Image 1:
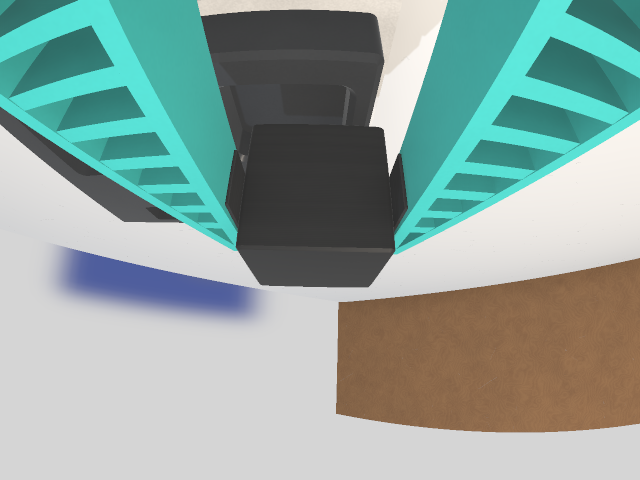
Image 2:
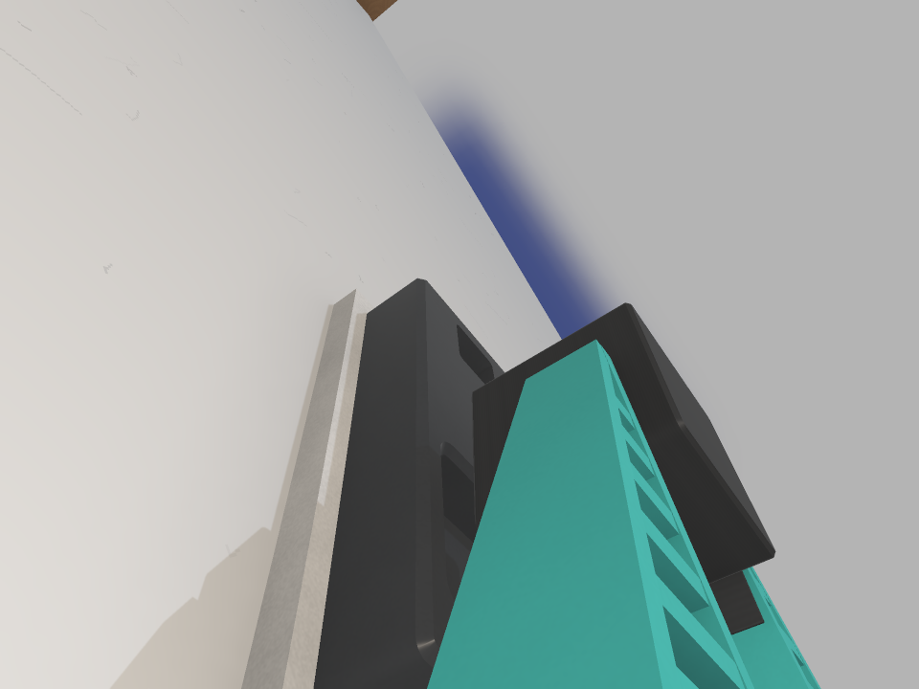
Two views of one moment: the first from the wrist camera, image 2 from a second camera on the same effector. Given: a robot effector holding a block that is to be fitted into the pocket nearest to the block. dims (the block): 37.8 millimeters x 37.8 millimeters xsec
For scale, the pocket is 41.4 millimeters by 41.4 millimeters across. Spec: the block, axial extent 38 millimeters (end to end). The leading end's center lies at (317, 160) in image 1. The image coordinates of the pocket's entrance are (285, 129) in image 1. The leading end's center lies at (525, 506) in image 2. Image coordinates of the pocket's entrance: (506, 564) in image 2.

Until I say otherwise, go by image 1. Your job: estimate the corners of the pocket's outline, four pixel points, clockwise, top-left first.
(213, 91), (351, 90), (340, 161), (239, 159)
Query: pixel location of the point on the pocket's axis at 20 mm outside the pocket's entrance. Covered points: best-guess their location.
(281, 179)
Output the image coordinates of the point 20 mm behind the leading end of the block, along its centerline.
(316, 215)
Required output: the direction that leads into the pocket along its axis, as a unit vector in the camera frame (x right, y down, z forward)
[0.02, -0.95, 0.30]
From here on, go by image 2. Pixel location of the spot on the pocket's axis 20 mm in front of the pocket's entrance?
(587, 522)
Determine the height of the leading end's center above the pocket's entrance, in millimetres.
12
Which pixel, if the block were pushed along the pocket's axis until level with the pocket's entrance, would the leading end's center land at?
(475, 533)
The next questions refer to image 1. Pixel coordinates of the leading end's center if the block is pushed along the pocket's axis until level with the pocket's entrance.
(318, 130)
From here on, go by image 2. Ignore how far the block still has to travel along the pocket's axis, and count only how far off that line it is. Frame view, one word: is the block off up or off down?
up
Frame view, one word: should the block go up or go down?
down
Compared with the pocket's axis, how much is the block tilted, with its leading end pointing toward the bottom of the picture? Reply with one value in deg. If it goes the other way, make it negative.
-2
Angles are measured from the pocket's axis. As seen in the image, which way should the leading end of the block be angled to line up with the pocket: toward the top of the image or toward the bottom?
bottom
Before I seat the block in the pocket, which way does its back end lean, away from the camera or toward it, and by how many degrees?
Toward the camera, by 3 degrees.
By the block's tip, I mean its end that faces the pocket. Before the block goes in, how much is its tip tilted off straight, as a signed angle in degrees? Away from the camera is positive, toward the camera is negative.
+3°
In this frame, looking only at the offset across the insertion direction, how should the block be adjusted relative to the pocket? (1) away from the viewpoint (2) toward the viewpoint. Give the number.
1
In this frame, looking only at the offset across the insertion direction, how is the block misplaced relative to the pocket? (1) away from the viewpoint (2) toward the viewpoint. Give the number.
2
